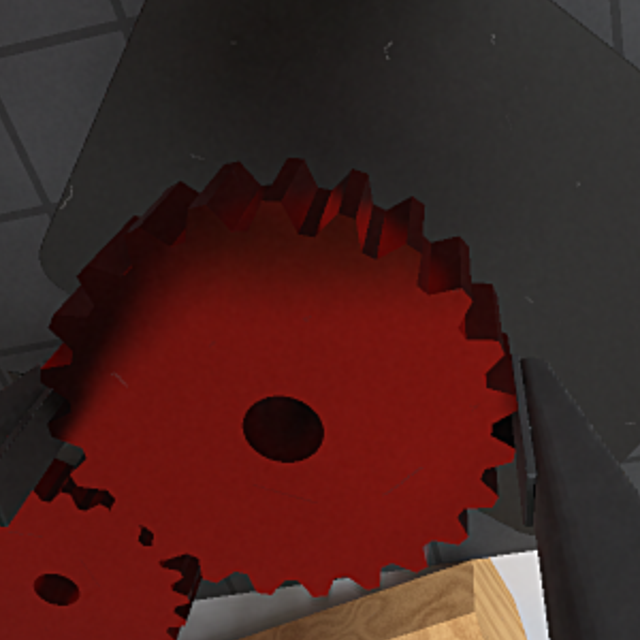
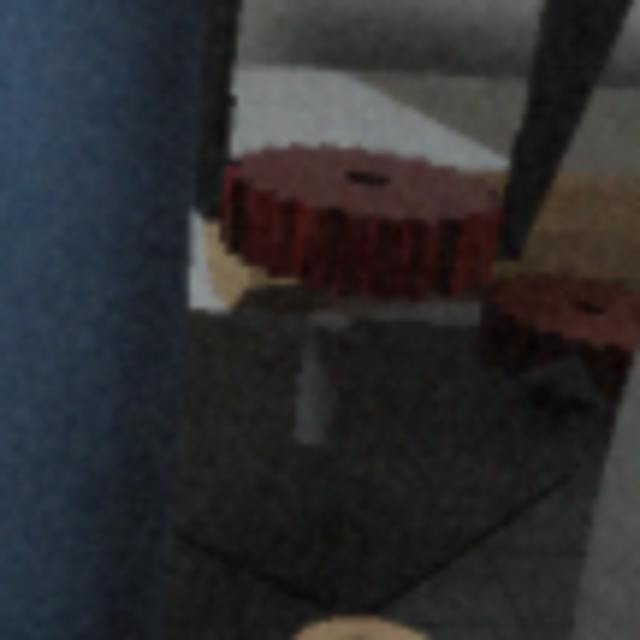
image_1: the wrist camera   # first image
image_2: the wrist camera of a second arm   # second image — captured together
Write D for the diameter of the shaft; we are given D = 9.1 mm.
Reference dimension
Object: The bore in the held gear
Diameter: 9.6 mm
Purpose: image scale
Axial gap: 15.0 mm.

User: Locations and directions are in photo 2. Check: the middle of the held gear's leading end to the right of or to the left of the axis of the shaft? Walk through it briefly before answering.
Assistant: Leading end at (356, 252), shaft at (329, 319)
Gap along the axis ≈ 15.0 mm
Pushed straight on, it lands at (346, 321)
Its miss has a component of 17.0 px to the right
Scale that way ≈ 4.87 px/mm
Offset = 17.0 / 4.87 = 3.5 mm
Final answer: right

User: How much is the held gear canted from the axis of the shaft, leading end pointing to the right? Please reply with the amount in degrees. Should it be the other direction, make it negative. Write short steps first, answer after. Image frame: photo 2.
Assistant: Leading end at (356, 252)
10 mm back along its center line: (362, 204)
If it were straight, that would be at (362, 204)
The difference has a component of 0.0 px to the left
At about 5.03 px/mm, that's 0.0 / 5.03 = 0.0 mm
Its rear end leans asin(0.0 / 10) = 0° that way
Final answer: 0
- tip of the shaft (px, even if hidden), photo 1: (341, 313)
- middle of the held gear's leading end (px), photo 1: (303, 365)
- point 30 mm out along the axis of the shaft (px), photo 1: (313, 426)
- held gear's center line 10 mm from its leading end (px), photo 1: (290, 405)
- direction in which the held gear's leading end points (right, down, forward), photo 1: [0.00, -0.54, 0.84]
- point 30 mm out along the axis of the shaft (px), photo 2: (348, 178)
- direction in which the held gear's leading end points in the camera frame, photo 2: [-0.15, 0.88, 0.45]
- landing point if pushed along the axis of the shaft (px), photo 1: (318, 315)

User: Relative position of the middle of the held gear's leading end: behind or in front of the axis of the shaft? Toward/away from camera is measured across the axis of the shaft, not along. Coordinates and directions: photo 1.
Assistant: behind

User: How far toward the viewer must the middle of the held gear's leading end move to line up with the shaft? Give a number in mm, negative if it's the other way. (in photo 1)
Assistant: 1.4
